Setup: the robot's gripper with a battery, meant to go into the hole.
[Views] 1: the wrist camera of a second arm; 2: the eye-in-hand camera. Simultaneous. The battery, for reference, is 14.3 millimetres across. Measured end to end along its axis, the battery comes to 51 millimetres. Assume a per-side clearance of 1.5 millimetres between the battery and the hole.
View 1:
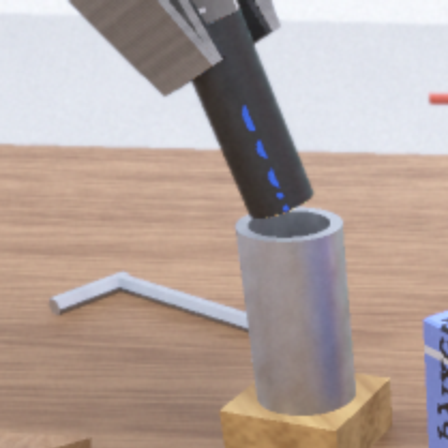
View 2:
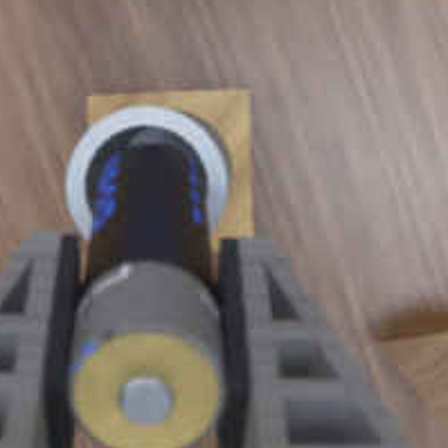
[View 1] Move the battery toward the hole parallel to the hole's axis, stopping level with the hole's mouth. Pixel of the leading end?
x=284, y=225
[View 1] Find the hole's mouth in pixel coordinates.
x=289, y=223
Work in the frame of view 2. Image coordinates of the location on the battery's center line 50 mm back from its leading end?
x=146, y=396
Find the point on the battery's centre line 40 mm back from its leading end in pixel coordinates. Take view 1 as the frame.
x=198, y=5
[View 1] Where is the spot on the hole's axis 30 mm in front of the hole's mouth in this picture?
x=273, y=73
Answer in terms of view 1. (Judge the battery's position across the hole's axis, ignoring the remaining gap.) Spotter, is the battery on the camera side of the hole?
Yes
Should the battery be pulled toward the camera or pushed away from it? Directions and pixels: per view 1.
pushed
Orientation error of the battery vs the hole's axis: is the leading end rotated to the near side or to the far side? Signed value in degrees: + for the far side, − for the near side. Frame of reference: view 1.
-4.6
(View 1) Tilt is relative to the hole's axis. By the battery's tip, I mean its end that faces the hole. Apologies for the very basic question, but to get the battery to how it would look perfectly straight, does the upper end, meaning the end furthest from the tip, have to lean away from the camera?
No
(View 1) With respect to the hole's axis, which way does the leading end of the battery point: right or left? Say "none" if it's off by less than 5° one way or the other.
Right
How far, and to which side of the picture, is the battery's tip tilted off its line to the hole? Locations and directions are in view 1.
17.1° to the right
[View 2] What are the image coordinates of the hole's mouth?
x=145, y=187
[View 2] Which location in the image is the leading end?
x=151, y=192
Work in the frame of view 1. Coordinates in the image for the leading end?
x=282, y=206
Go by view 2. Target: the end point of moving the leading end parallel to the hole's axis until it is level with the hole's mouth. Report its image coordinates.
x=154, y=190
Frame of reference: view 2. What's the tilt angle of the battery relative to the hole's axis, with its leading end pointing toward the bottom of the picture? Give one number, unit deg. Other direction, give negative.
-17.0
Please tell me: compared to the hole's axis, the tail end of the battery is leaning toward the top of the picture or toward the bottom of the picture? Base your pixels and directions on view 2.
Down
